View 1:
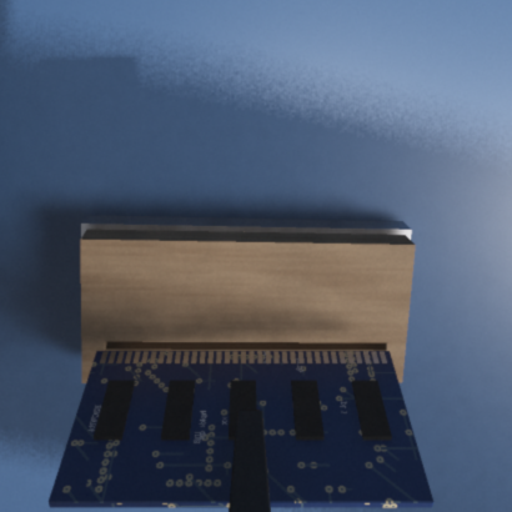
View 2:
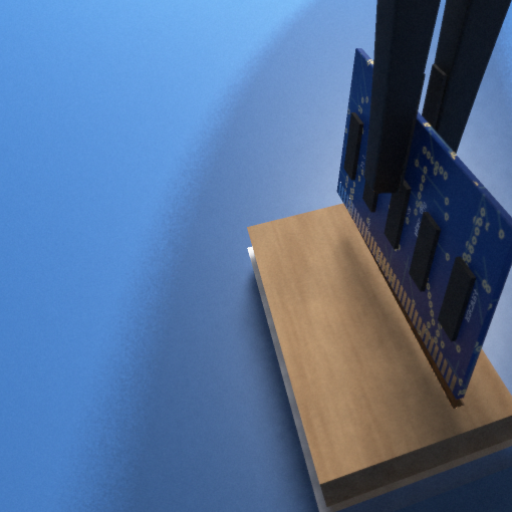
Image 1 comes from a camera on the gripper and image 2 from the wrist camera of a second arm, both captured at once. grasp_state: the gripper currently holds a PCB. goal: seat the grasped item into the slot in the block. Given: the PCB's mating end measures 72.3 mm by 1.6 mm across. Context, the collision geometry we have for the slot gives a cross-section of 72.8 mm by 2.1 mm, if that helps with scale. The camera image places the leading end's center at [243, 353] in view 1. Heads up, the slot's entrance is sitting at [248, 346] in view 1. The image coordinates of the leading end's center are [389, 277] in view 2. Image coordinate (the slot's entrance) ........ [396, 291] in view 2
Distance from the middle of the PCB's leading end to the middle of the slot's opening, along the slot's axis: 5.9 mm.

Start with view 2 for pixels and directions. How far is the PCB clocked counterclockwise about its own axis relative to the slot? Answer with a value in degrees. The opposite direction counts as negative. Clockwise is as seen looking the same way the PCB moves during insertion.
+3
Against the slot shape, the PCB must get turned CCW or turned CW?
CW
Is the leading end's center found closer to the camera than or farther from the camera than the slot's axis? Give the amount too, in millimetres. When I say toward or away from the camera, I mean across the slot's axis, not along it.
2.0 mm closer
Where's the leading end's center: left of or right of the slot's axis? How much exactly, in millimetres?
1.2 mm left
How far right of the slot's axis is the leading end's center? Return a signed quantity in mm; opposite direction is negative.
-1.2
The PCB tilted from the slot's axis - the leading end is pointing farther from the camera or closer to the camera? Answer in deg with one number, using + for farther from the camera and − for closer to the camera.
-1
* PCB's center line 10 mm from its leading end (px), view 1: [242, 385]
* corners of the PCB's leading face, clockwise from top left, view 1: [102, 350], [383, 350], [382, 355], [103, 355]
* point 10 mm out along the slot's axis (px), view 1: [250, 368]
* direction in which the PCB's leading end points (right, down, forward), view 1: [0.00, -0.42, 0.91]
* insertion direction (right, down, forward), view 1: [-0.06, -0.18, 0.98]
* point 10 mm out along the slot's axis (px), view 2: [392, 256]
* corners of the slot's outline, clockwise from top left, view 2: [350, 214], [357, 212], [460, 400], [451, 403]
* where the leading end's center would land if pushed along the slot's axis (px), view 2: [391, 297]
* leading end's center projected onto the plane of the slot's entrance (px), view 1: [241, 340]
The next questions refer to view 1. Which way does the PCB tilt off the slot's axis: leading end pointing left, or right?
right
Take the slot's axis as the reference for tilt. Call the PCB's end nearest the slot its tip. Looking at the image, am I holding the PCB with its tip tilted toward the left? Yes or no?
No
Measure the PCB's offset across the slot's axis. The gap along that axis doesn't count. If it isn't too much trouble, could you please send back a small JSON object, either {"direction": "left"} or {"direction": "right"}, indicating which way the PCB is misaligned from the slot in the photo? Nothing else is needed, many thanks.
{"direction": "left"}
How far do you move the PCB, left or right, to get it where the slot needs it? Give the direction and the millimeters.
1.4 mm right
